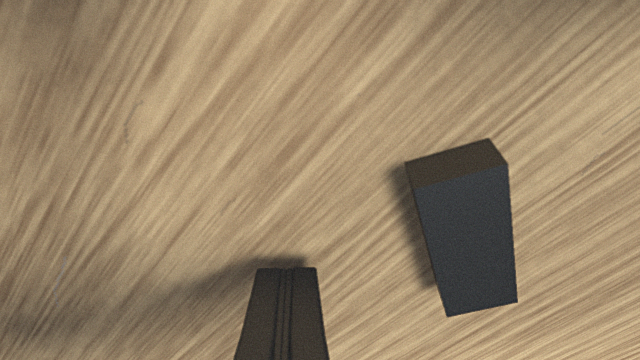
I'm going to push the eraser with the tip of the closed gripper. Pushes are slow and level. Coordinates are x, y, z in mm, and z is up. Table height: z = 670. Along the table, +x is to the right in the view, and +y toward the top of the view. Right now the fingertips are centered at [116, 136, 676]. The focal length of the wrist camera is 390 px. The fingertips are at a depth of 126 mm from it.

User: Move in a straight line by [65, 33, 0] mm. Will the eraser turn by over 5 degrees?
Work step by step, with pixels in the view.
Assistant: The push goes from [287, 280] to [518, 198].
In the view, it goes mostly right.
The center of mass is at [465, 237].
The push's line passes above the center of mass.
Pushing right, above the center of mass, turns it clockwise.
Answer: Yes

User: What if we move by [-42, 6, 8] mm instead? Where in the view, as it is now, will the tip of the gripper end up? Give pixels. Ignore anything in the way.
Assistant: [144, 291]

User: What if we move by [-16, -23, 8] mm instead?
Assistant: [243, 344]
